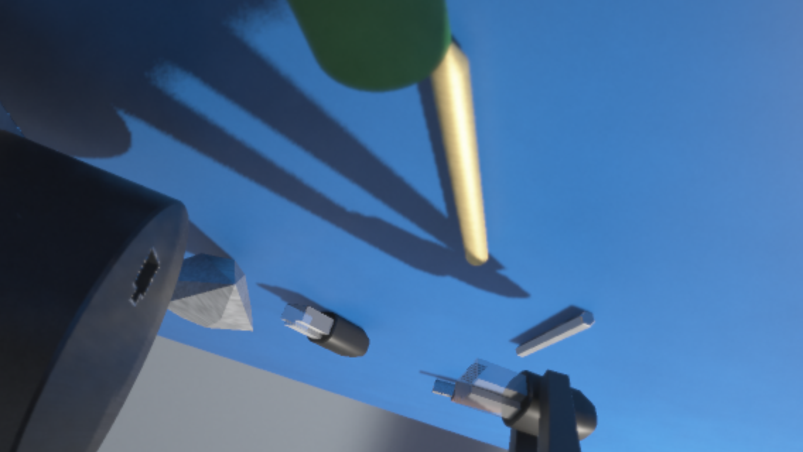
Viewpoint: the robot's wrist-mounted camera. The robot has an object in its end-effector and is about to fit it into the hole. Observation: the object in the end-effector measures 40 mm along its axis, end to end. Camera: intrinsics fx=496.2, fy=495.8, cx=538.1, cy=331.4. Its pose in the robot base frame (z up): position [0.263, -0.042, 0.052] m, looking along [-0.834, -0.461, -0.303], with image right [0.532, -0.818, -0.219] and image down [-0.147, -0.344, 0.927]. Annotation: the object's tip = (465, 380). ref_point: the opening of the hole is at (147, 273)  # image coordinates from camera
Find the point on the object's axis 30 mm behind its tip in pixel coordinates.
(559, 412)

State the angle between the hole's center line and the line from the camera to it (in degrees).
79.9°

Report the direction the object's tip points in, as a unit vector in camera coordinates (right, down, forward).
[-0.80, -0.35, -0.48]

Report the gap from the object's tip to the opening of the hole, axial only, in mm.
67.9 mm

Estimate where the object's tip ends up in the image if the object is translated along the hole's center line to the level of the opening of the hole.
(147, 272)

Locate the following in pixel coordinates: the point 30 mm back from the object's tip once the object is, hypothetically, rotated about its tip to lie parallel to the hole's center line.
(560, 412)

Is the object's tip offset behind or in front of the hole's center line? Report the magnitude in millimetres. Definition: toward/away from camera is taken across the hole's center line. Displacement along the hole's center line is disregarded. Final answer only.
in front, 0.1 mm

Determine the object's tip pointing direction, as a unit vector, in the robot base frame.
[0.02, 1.00, 0.00]

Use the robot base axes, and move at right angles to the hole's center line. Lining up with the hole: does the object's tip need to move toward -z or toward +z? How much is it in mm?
+z, 0.1 mm

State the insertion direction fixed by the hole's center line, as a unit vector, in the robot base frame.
[0.00, 1.00, 0.00]

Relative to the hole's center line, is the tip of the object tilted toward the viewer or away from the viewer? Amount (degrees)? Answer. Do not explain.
toward, 1.3°

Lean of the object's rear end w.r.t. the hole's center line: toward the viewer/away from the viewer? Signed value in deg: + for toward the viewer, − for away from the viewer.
-1.3

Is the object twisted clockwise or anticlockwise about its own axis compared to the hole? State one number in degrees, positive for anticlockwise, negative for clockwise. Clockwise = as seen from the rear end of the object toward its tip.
-30.6

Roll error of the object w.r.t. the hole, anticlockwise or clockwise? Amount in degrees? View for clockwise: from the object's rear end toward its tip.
clockwise, 30.6°

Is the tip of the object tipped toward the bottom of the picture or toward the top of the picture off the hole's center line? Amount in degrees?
up, 0.4°
